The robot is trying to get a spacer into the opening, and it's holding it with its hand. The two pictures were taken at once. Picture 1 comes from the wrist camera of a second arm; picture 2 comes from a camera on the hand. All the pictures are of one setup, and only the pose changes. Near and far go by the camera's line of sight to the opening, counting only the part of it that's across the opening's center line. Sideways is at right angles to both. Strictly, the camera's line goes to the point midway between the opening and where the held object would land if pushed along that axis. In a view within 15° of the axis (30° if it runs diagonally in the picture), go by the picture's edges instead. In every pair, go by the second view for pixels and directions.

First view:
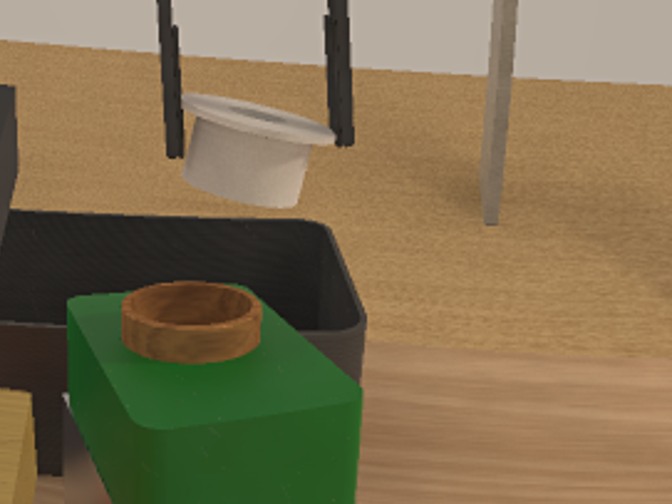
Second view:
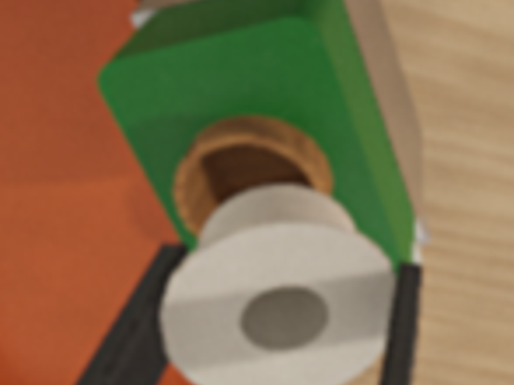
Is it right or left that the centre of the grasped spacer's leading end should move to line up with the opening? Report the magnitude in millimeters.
Left, 10.0 mm

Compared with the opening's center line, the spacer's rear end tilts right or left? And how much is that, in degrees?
Right, 12.3°

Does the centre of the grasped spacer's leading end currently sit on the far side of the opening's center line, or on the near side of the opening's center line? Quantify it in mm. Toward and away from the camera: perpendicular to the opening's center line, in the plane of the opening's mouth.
Near side, 13.1 mm
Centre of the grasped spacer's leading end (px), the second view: [279, 250]
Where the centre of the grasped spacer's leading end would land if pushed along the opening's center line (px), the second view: [301, 173]
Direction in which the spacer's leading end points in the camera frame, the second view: [-0.24, -0.50, 0.83]

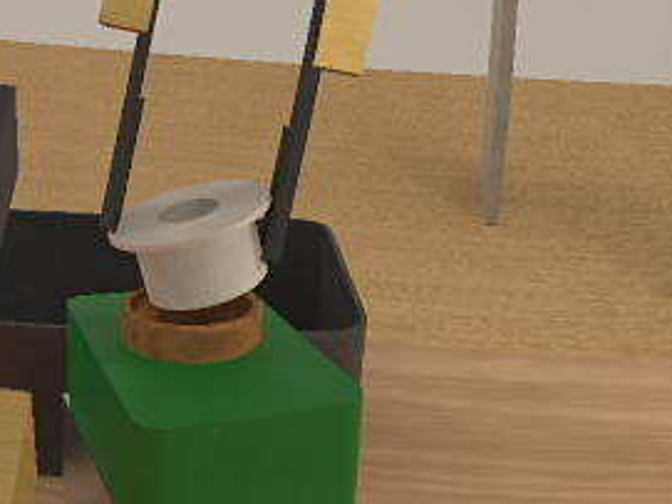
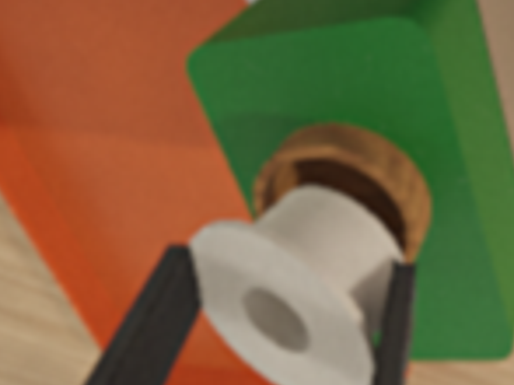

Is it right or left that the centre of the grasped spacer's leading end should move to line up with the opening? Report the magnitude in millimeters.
Left, 4.8 mm

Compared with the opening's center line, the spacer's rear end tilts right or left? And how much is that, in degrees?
Left, 11.8°
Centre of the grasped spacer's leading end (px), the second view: [341, 252]
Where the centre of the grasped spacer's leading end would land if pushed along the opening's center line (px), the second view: [352, 231]
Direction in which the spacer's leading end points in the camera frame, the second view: [0.49, -0.52, 0.70]

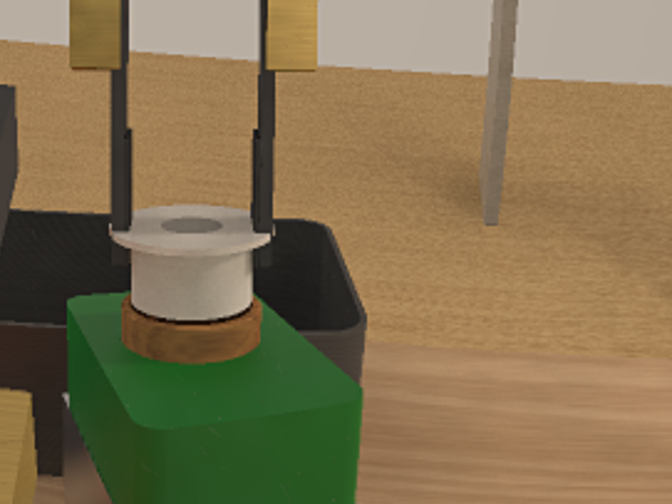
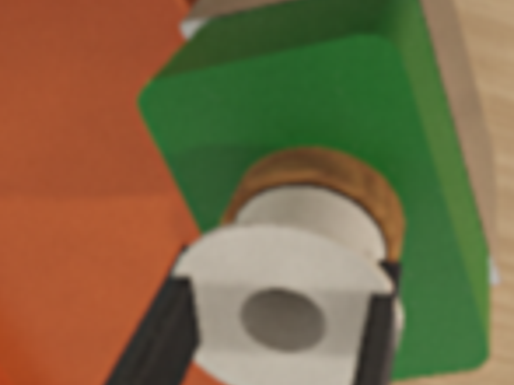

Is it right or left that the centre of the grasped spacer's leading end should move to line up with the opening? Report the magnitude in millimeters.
0.0 mm

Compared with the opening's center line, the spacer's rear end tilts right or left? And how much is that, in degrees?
Left, 0.3°

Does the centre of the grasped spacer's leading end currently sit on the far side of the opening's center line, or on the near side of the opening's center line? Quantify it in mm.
Near side, 0.1 mm
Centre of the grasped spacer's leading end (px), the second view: [308, 251]
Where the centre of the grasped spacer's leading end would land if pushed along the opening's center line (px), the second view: [309, 247]
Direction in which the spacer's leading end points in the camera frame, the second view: [0.06, -0.51, 0.86]

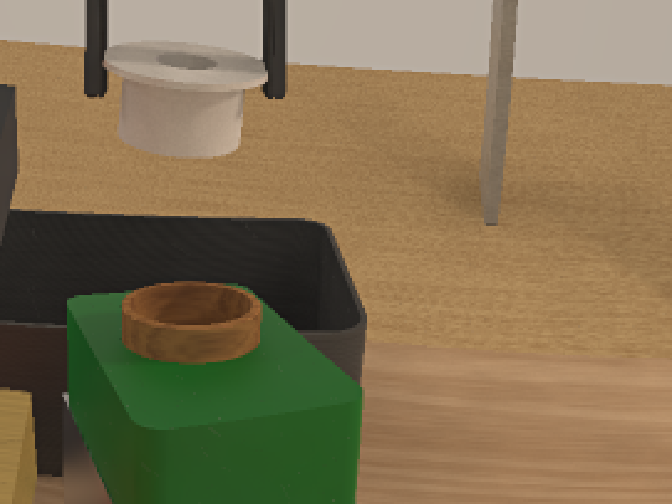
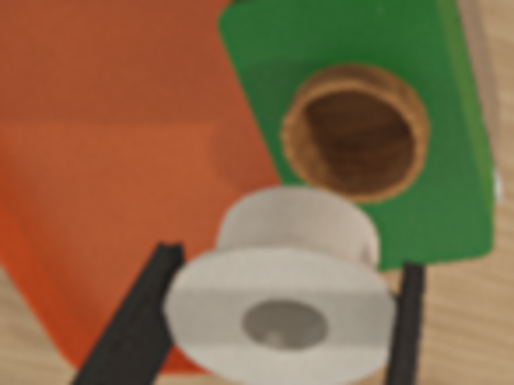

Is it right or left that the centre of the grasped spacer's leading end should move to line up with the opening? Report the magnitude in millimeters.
Right, 5.1 mm

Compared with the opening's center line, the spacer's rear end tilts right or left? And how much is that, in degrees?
Right, 6.7°

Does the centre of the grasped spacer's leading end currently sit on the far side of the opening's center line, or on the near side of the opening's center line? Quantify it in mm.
Near side, 3.2 mm
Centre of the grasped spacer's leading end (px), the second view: [299, 243]
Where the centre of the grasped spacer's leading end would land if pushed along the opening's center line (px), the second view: [338, 130]
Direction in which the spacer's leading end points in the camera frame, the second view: [-0.03, -0.65, 0.76]

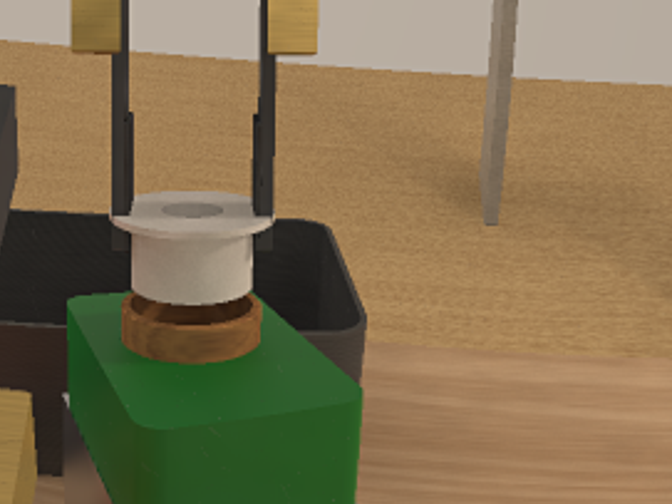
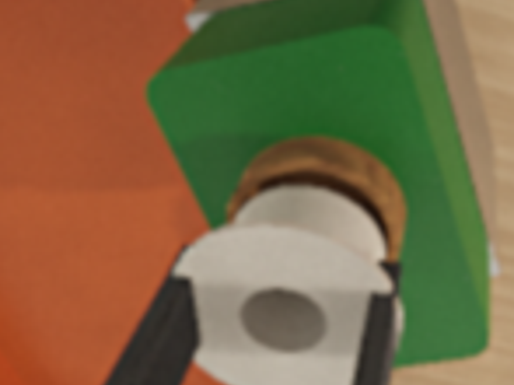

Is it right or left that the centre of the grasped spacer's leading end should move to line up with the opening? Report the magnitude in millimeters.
0.0 mm

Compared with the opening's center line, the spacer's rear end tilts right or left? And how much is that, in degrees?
0.0°

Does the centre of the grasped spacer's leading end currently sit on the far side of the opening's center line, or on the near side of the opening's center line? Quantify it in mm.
0.0 mm
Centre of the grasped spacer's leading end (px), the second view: [307, 251]
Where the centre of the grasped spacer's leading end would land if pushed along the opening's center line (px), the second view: [313, 235]
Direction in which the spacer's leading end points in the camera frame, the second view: [0.05, -0.51, 0.86]
